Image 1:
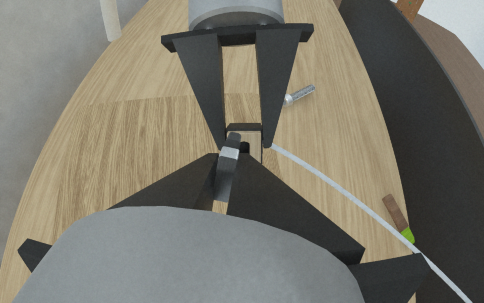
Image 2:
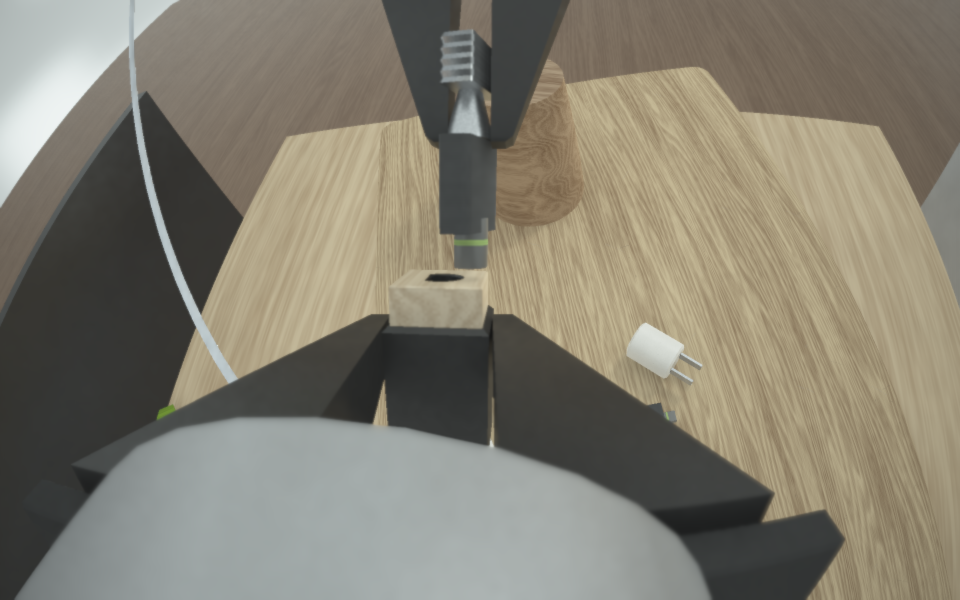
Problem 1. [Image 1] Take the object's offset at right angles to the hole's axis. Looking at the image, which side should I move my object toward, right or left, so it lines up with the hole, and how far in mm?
Right, 6.4 mm
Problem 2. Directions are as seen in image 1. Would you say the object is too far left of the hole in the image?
Yes
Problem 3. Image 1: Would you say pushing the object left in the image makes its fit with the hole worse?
Yes
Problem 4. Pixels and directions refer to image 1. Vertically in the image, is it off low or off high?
High
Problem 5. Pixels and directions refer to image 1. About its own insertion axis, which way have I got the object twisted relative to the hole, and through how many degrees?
Clockwise, through 12.7 degrees.
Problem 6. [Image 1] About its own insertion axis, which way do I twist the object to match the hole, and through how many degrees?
Counterclockwise, through 12.7 degrees.
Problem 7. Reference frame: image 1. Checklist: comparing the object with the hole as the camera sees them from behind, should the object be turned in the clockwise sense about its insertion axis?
No
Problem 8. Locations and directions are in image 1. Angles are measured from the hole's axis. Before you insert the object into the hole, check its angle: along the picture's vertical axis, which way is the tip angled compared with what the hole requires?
Up
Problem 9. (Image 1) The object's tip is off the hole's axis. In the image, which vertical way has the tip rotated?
Up
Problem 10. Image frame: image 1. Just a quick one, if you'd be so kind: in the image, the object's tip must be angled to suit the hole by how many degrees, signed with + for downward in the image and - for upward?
+2.1°
